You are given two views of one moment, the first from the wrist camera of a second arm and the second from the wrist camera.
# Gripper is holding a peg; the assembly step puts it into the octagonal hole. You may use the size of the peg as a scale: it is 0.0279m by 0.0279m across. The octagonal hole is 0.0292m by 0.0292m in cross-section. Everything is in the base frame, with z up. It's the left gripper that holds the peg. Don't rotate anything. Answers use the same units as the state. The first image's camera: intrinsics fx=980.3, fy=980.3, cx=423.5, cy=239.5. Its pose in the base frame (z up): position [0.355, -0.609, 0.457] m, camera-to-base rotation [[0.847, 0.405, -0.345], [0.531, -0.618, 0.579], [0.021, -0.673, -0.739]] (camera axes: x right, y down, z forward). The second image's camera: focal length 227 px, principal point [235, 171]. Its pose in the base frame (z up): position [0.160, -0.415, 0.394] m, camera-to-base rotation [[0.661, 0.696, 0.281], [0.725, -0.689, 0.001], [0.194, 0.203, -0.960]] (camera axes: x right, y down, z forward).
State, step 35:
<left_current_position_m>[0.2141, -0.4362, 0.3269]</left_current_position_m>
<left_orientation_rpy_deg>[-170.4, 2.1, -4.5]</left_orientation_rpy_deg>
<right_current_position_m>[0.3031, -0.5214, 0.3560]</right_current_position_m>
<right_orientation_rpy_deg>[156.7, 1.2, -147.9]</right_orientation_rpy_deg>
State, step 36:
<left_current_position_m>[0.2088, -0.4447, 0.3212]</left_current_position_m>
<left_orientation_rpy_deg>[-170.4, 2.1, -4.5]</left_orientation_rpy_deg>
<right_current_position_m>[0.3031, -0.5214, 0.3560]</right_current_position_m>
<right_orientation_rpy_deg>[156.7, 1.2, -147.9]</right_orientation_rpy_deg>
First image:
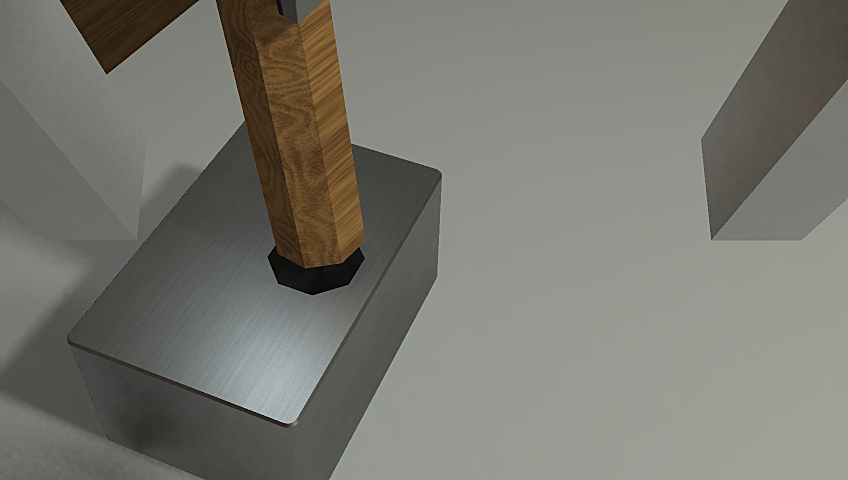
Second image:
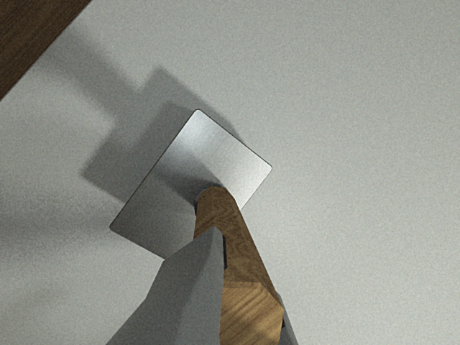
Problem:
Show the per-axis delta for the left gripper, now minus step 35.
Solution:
[-0.0053, -0.0085, -0.0057]

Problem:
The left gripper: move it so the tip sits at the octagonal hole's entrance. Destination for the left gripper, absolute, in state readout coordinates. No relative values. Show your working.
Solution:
Now at [0.2088, -0.4447, 0.3212]
Move by [0.0007, -0.0041, -0.0058]
x: 0.2088 + 0.0007 = 0.2095
y: -0.4447 - 0.0041 = -0.4488
z: 0.3212 - 0.0058 = 0.3154
Answer: [0.2095, -0.4488, 0.3154]
